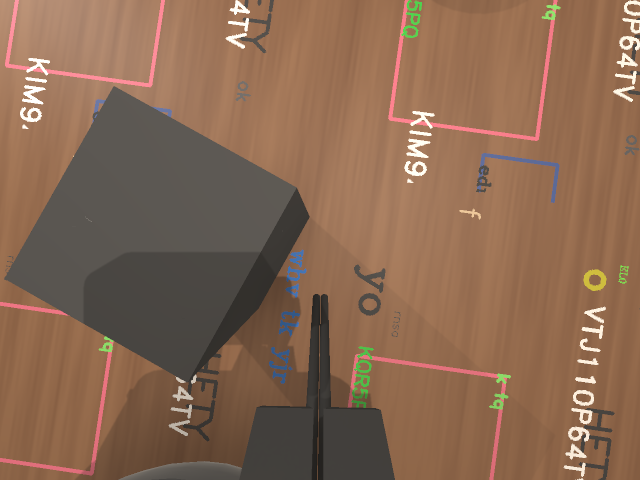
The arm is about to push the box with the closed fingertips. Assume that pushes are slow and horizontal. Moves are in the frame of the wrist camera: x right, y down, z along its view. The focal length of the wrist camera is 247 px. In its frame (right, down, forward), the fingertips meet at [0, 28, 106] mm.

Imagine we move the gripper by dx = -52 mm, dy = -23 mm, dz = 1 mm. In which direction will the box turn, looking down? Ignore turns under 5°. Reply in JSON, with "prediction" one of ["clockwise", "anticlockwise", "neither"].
{"prediction": "clockwise"}

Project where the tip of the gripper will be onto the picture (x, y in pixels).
[199, 252]

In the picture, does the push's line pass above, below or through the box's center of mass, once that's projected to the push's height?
Below it

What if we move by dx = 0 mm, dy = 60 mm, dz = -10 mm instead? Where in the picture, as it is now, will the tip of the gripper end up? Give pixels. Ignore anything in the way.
[320, 466]

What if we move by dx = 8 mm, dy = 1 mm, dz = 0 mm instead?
[339, 308]

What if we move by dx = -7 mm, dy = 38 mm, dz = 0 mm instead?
[304, 393]

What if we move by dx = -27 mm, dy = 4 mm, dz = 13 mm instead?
[264, 306]

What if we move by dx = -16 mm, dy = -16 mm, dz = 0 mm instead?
[283, 267]

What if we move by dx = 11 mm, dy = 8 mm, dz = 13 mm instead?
[342, 314]

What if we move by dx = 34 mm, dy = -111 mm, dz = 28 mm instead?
[382, 88]
